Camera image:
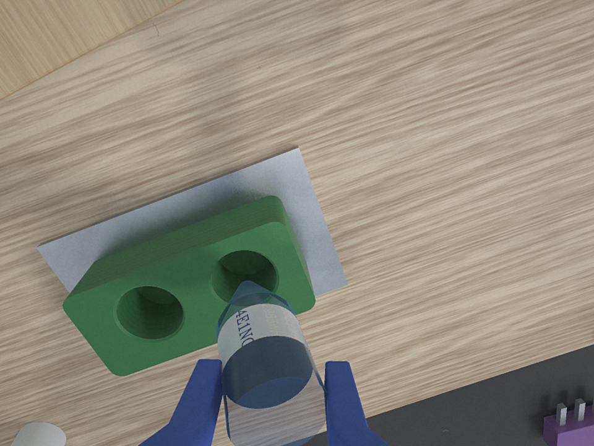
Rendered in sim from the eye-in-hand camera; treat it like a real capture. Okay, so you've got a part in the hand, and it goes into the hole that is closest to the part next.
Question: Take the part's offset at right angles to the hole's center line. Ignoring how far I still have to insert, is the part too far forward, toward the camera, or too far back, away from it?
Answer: It's too far forward.
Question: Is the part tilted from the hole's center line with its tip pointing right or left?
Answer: Left
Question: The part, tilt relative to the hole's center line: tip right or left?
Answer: Left
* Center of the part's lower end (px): [247, 287]
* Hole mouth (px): [244, 280]
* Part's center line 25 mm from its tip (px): [257, 330]
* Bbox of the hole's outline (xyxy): [210, 251, 276, 307]
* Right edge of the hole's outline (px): [276, 281]
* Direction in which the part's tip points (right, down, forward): [-0.25, -0.39, 0.89]
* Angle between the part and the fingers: 15°
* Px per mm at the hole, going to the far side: 2.2
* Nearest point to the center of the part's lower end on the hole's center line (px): [243, 294]
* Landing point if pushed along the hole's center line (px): [247, 274]
